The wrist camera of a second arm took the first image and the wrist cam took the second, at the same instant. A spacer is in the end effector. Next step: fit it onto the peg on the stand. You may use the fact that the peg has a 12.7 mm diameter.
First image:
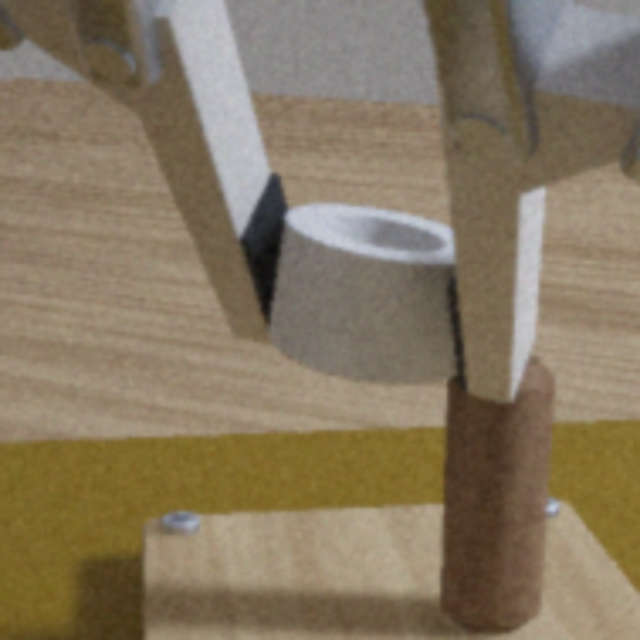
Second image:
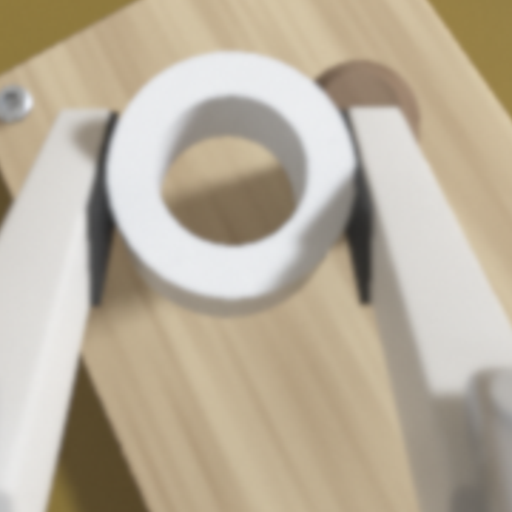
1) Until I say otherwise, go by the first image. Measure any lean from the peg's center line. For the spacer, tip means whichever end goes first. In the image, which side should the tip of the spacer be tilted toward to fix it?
Right
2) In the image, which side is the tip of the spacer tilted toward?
Left
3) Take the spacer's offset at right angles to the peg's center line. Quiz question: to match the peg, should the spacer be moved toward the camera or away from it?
Away from it
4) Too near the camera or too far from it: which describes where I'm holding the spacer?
Too near the camera.
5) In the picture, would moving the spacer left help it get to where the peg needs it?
No
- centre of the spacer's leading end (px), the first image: (364, 351)
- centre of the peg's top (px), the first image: (502, 359)
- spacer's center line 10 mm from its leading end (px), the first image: (379, 265)
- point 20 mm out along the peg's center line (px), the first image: (510, 184)
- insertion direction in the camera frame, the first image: [-0.02, 0.92, 0.38]
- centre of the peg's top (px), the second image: (359, 110)
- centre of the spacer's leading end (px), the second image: (227, 203)
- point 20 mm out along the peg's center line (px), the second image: (353, 41)
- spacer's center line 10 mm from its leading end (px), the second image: (230, 178)
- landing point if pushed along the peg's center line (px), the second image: (229, 207)
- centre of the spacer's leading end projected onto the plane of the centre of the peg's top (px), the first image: (364, 368)
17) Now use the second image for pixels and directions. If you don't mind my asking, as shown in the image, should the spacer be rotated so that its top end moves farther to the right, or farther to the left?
Its top end should move 9° farther to the left.
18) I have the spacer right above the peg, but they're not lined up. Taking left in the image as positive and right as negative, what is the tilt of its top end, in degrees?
-9°
